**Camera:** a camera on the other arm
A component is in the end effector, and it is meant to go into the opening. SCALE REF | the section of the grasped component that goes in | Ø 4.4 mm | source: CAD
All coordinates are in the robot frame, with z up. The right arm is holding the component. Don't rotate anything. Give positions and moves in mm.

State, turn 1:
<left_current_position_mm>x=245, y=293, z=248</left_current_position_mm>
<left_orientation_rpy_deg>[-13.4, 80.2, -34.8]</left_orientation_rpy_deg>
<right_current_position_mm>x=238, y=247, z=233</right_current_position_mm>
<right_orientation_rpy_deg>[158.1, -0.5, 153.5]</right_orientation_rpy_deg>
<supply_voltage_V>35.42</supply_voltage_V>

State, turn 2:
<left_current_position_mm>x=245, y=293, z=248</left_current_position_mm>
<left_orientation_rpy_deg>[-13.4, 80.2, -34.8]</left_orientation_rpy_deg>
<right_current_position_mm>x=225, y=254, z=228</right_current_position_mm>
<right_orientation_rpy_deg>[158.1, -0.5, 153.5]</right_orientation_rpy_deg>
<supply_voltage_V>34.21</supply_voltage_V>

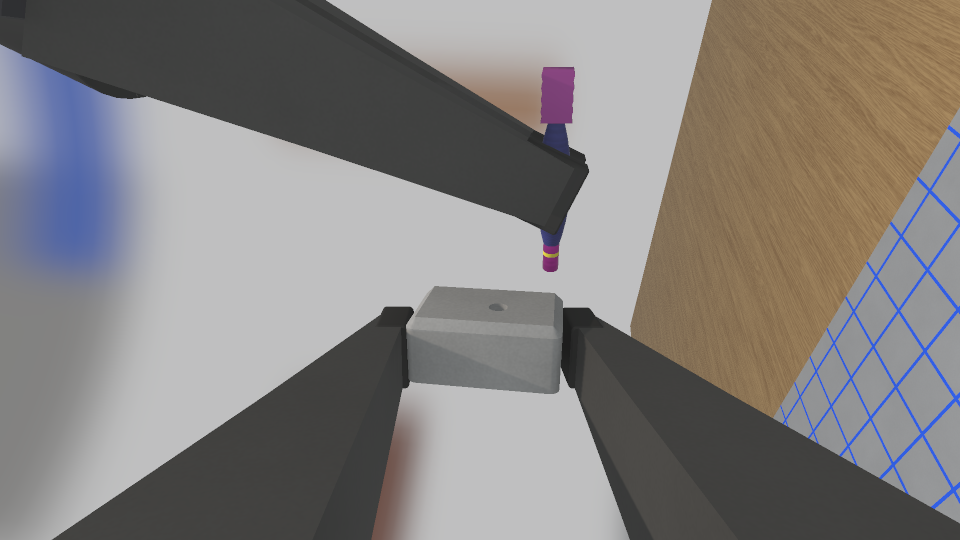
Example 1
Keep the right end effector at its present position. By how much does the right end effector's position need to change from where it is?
x=0, y=0, z=0
